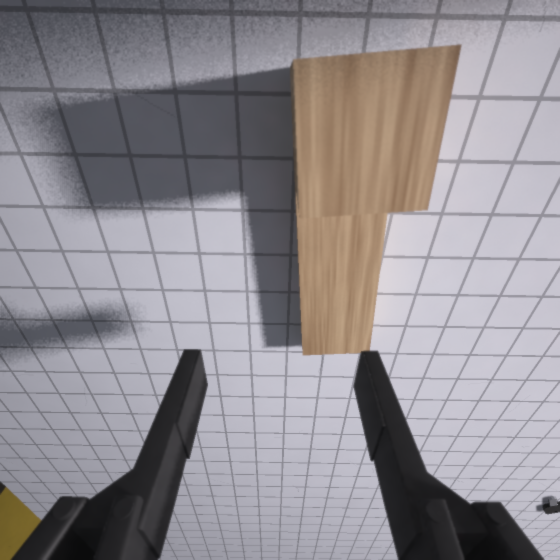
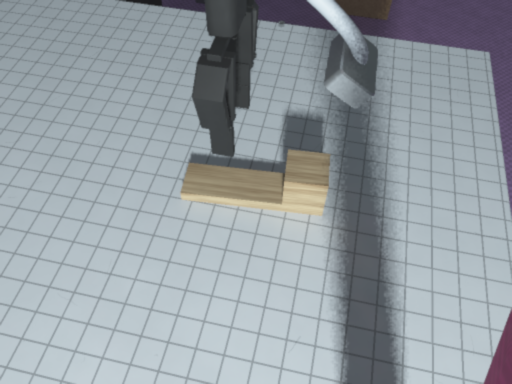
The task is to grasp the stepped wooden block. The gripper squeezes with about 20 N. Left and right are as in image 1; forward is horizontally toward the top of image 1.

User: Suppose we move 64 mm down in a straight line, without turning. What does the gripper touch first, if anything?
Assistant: The stepped wooden block
